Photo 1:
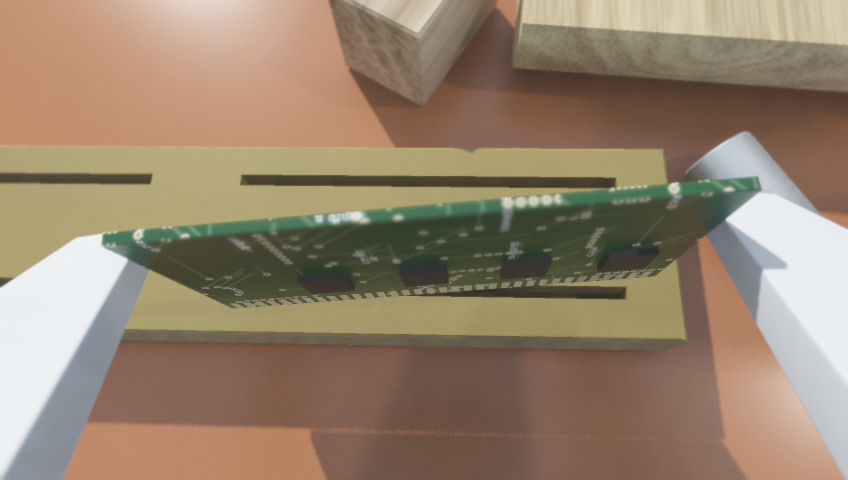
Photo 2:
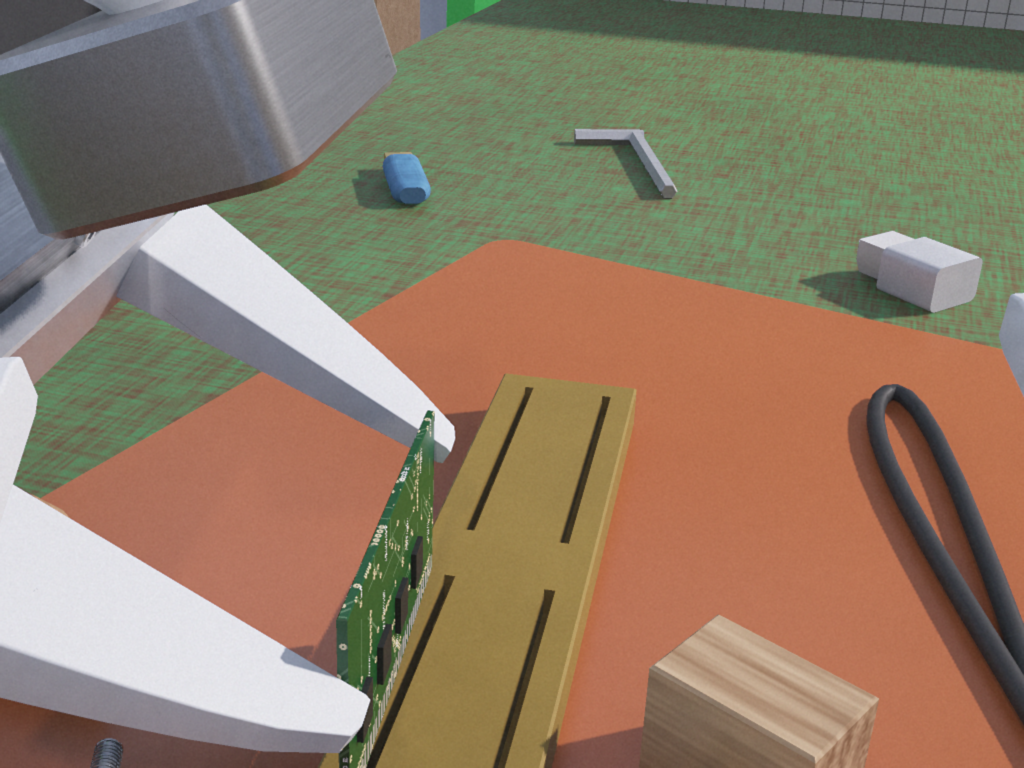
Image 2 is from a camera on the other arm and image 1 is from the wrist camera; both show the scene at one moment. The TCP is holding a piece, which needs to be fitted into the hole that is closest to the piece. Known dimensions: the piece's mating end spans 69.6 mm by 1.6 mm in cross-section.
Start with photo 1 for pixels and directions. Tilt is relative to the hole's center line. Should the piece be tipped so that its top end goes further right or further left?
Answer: right
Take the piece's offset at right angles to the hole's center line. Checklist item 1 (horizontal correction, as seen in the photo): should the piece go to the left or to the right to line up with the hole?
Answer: Left
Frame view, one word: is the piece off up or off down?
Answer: down
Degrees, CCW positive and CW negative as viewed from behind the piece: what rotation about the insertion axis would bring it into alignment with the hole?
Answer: -5°
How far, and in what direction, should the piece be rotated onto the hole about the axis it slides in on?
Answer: 5 degrees clockwise
